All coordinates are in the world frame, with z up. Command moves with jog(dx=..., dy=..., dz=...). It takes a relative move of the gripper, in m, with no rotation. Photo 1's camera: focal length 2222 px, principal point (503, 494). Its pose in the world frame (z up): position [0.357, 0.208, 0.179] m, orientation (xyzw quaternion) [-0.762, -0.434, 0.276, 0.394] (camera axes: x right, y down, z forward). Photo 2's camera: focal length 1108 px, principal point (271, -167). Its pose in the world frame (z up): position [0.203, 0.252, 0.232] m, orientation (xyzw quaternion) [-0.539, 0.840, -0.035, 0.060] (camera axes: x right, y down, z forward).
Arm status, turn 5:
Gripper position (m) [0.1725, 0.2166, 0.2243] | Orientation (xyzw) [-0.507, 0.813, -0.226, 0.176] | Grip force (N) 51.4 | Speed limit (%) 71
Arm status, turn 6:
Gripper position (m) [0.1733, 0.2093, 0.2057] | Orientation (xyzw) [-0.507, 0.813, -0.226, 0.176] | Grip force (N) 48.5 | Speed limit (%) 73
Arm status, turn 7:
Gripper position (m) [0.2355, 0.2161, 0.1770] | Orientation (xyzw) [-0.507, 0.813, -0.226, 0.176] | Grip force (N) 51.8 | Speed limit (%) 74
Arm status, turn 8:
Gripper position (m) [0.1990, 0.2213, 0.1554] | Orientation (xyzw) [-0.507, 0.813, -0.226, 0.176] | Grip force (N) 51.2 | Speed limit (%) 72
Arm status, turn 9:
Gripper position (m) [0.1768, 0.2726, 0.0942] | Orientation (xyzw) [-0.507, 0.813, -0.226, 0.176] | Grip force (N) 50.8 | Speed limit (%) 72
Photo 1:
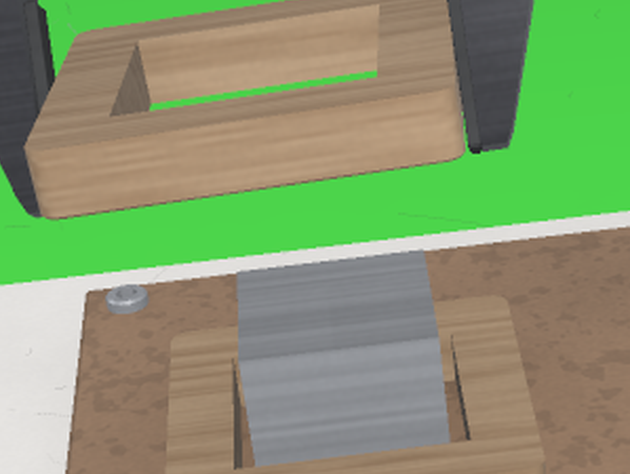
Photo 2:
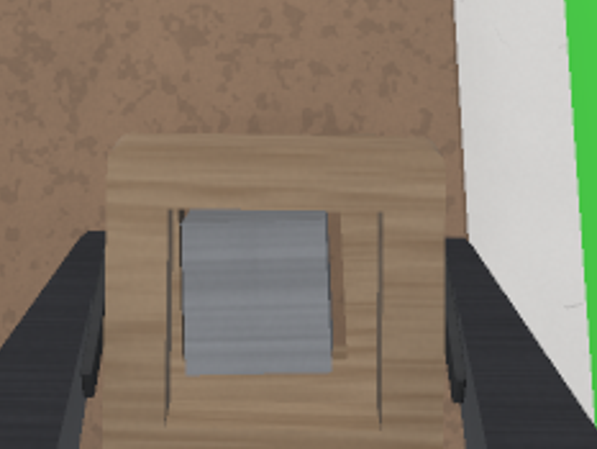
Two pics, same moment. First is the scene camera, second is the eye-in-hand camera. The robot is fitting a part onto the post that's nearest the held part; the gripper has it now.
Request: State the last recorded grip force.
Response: 50.8 N

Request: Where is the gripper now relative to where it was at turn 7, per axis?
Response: [-0.0587, 0.0565, -0.0828]

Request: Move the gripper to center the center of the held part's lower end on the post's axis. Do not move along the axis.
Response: jog(dx=-0.0042, dy=0.0063, dz=0.0000)

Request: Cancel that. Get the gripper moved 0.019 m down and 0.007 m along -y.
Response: jog(dx=0.0000, dy=-0.0070, dz=-0.0190)
